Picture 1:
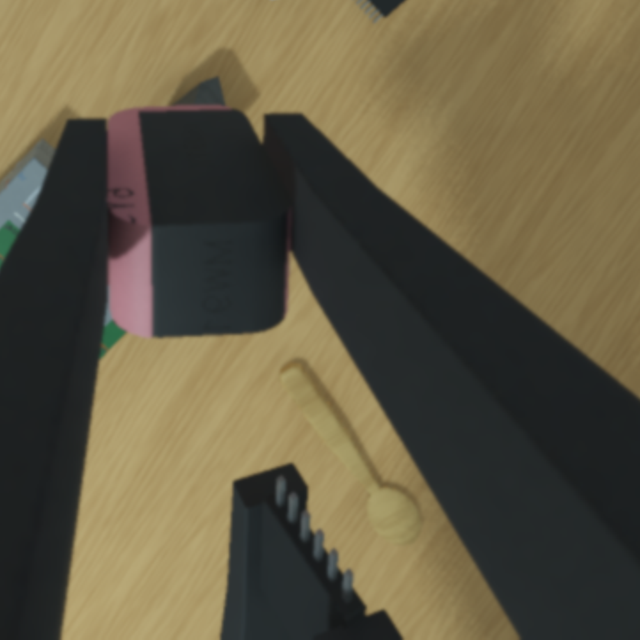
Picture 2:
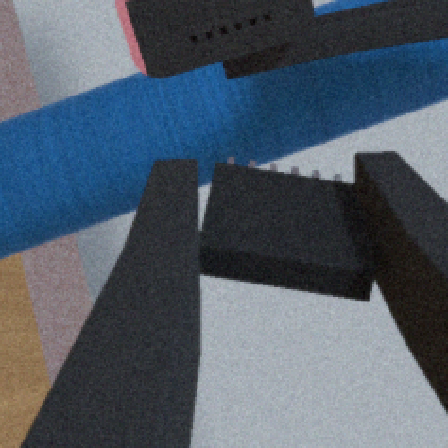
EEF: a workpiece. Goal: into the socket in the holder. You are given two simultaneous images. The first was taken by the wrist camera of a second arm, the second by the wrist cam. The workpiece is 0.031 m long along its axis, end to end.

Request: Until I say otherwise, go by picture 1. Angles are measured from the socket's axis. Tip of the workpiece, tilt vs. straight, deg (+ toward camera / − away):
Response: 8°
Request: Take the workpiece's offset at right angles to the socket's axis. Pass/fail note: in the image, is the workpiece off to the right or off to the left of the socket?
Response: Off to the right
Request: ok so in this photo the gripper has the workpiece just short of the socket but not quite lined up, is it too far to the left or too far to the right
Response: too far to the right
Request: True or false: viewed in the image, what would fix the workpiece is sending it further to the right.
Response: False
